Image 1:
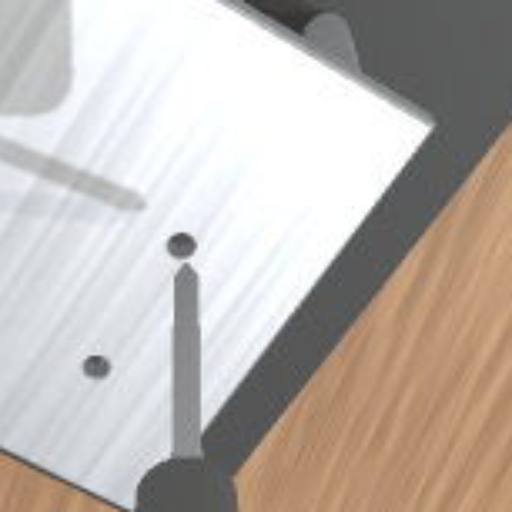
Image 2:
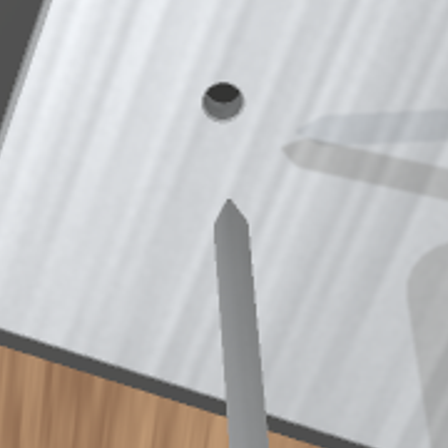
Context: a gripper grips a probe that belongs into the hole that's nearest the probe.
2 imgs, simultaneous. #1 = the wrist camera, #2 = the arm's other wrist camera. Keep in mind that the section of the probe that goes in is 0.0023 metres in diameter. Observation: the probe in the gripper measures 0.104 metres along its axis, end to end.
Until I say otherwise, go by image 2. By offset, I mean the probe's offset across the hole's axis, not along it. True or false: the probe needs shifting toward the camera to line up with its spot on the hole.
True

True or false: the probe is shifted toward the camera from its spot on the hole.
False

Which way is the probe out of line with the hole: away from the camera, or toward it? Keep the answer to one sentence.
It is out of line away from the camera.

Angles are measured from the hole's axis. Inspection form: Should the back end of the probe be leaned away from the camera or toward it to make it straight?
The back end should be leaned 3° toward the camera.

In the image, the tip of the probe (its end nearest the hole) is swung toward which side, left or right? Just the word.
left

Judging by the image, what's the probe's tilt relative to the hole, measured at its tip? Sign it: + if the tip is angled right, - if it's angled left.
-2°
